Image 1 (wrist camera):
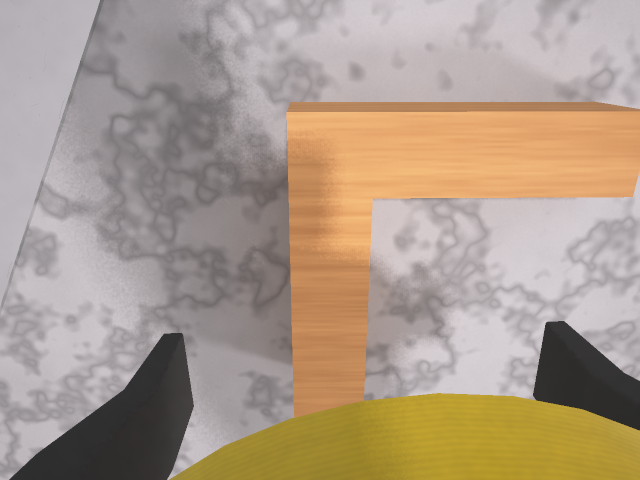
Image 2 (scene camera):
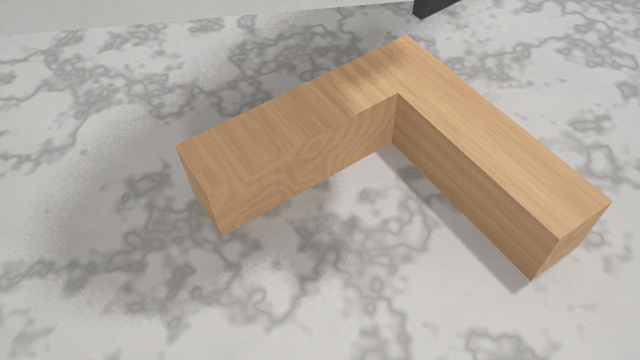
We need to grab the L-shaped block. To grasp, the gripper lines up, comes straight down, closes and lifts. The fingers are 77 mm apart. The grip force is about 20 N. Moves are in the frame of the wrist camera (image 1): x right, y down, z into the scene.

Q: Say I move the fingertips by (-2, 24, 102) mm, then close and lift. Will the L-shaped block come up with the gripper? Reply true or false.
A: true

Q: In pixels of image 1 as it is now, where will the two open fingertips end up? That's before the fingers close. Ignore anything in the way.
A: (249, 361) and (425, 355)

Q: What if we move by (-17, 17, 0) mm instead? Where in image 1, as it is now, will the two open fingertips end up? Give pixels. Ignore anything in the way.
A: (110, 447) and (461, 436)

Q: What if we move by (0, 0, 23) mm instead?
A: (212, 347) and (499, 338)

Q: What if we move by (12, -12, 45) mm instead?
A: (268, 291) and (512, 284)

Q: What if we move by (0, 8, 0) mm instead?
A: (188, 409) and (539, 397)

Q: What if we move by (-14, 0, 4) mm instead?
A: (133, 366) and (471, 356)

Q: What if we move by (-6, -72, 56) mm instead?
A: (217, 111) and (445, 105)

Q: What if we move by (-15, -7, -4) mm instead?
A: (111, 345) and (475, 333)

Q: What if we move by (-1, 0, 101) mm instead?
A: (250, 306) and (427, 300)
